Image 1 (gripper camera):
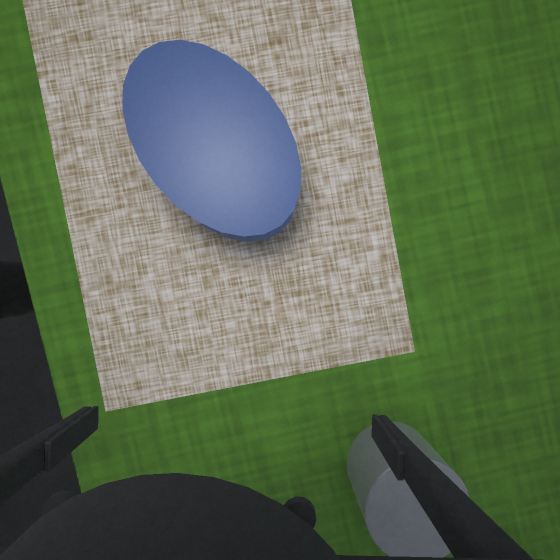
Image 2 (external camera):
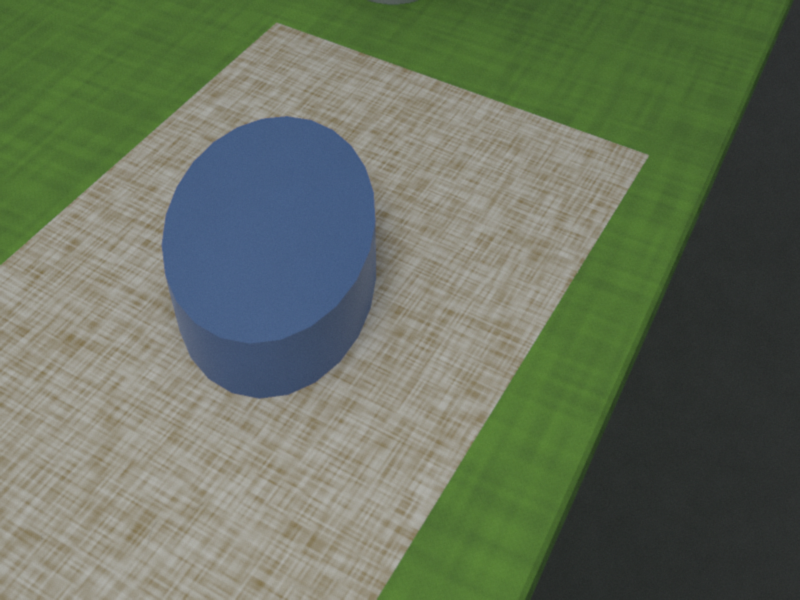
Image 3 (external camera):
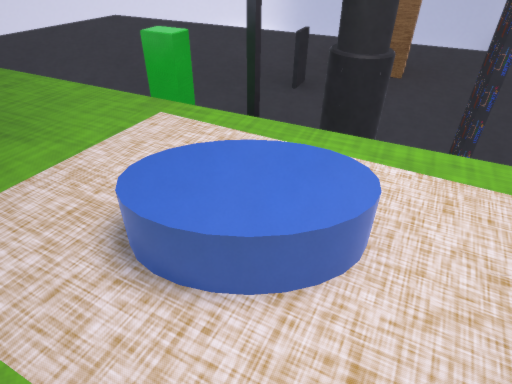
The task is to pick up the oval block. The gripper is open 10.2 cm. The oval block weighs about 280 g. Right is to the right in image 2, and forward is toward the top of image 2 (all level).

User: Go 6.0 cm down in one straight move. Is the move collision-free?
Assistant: Yes
